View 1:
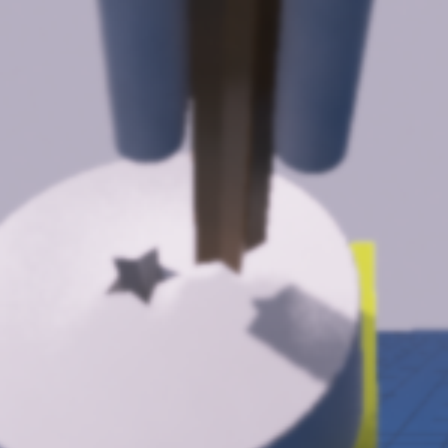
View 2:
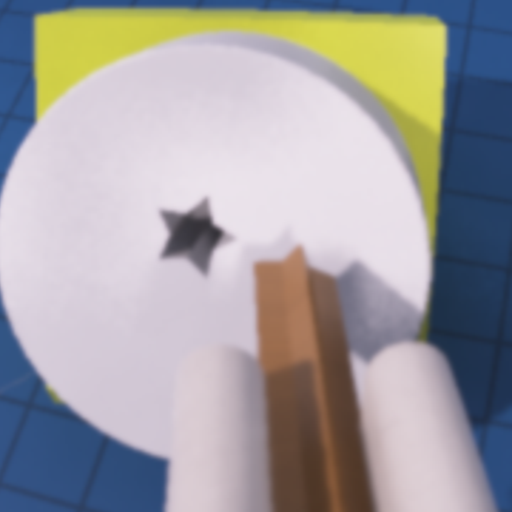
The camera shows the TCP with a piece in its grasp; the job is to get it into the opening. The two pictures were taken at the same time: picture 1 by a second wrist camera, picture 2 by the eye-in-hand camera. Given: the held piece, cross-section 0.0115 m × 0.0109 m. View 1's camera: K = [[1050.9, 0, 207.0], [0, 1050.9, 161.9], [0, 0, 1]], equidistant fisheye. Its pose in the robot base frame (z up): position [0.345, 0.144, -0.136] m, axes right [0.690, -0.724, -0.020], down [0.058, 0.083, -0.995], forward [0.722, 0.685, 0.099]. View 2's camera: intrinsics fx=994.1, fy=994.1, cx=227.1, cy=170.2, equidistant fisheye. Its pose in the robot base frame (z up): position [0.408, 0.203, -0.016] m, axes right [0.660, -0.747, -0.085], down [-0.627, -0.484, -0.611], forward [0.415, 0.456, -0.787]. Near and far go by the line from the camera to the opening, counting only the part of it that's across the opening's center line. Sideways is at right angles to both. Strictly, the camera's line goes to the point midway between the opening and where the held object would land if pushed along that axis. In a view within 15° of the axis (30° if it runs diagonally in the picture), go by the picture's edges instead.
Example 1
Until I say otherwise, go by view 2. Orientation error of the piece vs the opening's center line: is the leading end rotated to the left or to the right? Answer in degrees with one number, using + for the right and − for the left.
-12

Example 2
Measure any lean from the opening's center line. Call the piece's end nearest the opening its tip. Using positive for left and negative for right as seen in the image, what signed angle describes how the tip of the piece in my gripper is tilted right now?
12°

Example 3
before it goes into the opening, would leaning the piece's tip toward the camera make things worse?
yes

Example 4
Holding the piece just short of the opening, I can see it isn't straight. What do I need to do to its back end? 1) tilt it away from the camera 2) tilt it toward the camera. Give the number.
2
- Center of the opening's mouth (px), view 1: (140, 274)
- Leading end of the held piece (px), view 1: (226, 245)
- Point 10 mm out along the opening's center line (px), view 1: (128, 233)
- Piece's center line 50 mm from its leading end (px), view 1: (232, 17)
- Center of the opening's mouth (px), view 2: (193, 236)
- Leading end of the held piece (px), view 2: (290, 279)
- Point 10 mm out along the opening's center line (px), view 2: (180, 255)
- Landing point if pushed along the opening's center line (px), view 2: (296, 258)
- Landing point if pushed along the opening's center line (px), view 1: (233, 285)

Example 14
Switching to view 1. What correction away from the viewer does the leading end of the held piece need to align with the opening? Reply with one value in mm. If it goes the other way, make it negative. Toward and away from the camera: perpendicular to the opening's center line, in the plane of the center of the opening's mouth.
6.7

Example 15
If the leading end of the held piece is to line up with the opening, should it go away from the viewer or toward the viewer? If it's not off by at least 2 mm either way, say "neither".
Away

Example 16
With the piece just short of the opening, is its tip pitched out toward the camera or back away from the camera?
Back away from the camera
